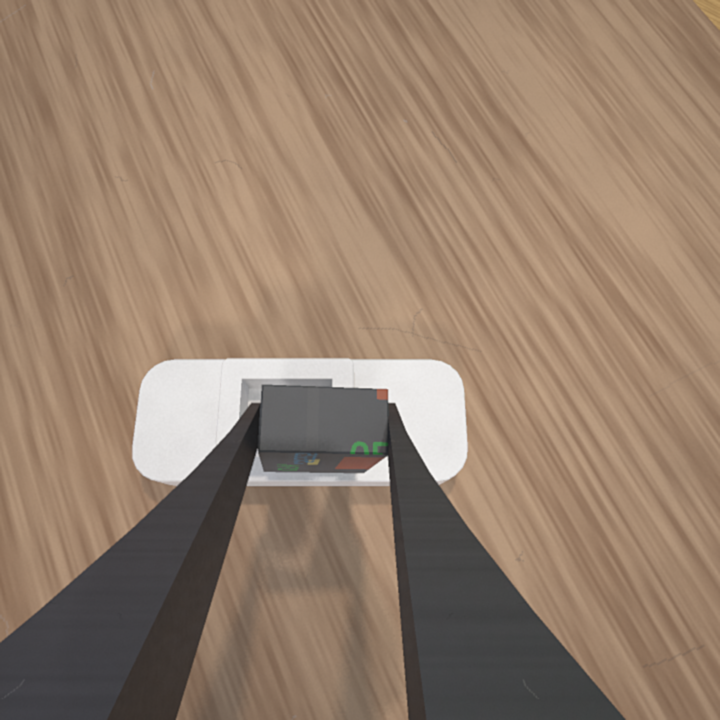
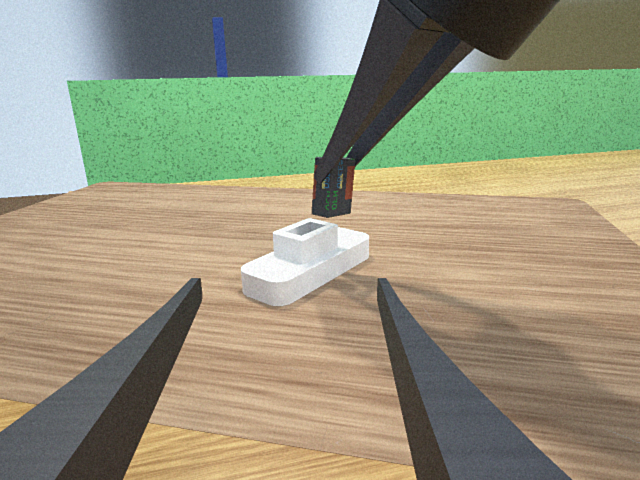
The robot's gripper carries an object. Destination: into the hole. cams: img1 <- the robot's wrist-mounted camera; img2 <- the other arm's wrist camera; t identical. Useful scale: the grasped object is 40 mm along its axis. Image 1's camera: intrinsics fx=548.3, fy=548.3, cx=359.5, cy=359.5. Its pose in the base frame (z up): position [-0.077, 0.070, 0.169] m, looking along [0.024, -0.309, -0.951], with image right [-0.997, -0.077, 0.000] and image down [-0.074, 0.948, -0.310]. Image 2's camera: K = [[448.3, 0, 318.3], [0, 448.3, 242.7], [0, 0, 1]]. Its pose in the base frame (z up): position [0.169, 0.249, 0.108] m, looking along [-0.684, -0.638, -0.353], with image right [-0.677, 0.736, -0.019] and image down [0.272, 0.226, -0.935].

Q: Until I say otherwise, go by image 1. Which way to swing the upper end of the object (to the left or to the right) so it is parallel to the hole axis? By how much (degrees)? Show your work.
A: Lower end at (314, 446)
30 mm back along its center line: (322, 427)
If it were straight, that would be at (304, 426)
The difference has a component of 17.5 px to the right
At about 4.34 px/mm, that's 17.5 / 4.34 = 4.0 mm
Its upper end leans asin(4.0 / 30) = 8° that way, so its lower end points to the left
Answer: 8 deg left
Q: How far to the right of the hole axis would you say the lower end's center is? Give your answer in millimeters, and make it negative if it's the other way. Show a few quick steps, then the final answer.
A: Lower end at (314, 446), hole at (286, 402)
Gap along the axis ≈ 11.0 mm
Pushed straight in, it lands at (317, 452)
Its miss has a component of 33.4 px to the right
Scale that way ≈ 3.27 px/mm
Offset = 33.4 / 3.27 = 10.2 mm
Answer: 10.2
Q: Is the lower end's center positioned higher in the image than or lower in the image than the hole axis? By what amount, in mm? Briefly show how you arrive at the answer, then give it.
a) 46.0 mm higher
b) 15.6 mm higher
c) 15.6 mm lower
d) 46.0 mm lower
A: Lower end at (314, 446), hole at (286, 402)
Gap along the axis ≈ 11.0 mm
Pushed straight in, it lands at (317, 452)
Its miss has a component of 50.4 px toward the bottom of the picture
Scale that way ≈ 3.24 px/mm
Offset = 50.4 / 3.24 = 15.6 mm
Answer: c
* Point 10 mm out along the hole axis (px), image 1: (281, 394)
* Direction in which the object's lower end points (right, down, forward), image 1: [-0.13, 0.30, 0.94]
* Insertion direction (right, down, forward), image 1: [0.00, 0.31, 0.95]
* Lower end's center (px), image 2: (331, 214)
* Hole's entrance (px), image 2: (305, 228)
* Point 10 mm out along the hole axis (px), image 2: (305, 215)
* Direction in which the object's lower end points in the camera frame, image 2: [-0.07, 0.96, 0.26]
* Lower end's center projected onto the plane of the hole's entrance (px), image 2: (331, 228)
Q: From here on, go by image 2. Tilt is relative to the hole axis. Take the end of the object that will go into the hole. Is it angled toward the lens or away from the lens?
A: Toward the lens
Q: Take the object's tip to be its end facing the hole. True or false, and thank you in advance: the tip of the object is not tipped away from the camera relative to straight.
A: True
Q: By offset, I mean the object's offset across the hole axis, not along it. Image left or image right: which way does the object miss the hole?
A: Image right
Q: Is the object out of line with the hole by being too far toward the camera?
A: Yes
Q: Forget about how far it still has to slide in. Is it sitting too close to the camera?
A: Yes
